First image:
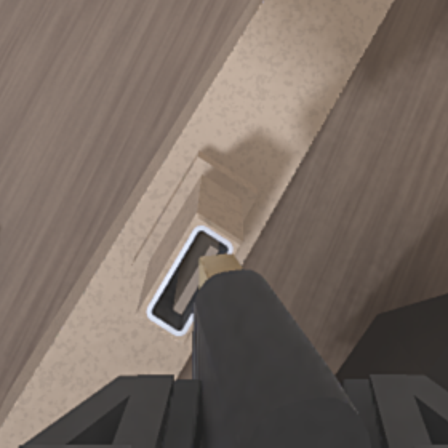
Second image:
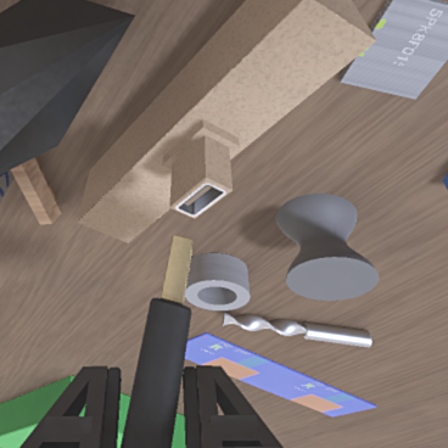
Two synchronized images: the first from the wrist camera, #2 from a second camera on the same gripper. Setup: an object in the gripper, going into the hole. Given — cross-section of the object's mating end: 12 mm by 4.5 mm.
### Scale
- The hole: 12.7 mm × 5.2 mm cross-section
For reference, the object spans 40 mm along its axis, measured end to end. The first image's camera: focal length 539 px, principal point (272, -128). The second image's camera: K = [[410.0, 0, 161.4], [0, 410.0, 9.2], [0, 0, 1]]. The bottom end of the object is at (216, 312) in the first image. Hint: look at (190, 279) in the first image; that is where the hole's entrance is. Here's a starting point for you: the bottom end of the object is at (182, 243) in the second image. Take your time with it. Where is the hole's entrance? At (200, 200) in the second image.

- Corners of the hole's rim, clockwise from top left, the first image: (199, 228), (230, 247), (180, 333), (149, 312)
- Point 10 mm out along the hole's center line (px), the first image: (184, 331)
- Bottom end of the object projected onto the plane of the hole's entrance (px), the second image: (183, 203)

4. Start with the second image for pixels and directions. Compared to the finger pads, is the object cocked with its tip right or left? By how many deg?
Right, 13°
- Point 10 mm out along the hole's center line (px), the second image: (200, 241)

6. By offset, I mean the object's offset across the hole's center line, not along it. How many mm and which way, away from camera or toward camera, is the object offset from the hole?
1.6 mm away from the camera.

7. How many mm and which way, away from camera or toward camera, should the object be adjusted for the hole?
1.6 mm toward the camera.
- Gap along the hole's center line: 9.7 mm

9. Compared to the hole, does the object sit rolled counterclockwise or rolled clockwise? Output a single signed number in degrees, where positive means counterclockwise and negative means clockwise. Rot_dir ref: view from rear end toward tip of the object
33

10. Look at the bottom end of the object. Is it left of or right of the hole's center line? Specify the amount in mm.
Left, 4.0 mm

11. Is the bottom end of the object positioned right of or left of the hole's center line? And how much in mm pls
Left, 4.0 mm

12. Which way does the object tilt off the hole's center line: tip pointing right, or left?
Right

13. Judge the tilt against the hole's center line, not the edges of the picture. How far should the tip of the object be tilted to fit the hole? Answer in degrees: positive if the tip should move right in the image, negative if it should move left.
-10°

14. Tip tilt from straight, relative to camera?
15° toward the camera.

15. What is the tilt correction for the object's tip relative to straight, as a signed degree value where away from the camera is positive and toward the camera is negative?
+15°
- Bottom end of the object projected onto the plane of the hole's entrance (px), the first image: (218, 265)

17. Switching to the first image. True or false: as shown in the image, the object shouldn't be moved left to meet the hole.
False

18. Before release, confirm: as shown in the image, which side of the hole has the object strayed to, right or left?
Right

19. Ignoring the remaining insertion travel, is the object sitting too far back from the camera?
No.

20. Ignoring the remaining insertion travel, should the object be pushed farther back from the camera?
Yes.
